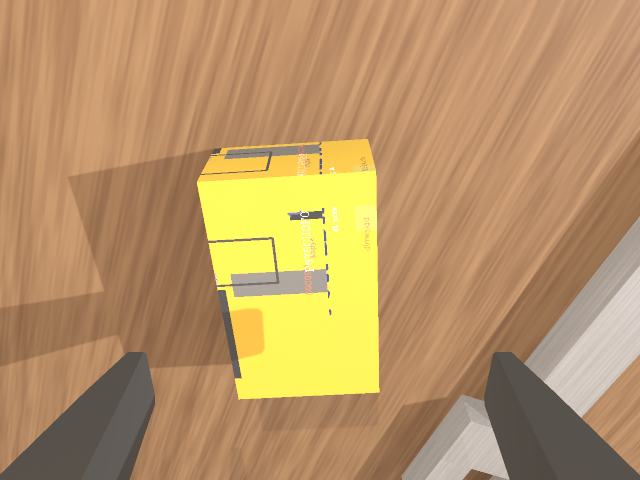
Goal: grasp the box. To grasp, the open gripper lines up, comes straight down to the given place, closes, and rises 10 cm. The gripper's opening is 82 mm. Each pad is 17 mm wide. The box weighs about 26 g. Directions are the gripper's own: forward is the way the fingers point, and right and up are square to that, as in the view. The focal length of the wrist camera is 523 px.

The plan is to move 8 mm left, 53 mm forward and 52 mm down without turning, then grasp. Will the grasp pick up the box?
No.

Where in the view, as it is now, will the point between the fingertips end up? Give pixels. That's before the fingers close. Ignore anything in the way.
[297, 378]

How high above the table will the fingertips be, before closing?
8 mm

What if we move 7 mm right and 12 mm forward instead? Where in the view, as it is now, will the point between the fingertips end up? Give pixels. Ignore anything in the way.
[348, 343]

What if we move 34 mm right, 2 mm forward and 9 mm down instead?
[452, 397]
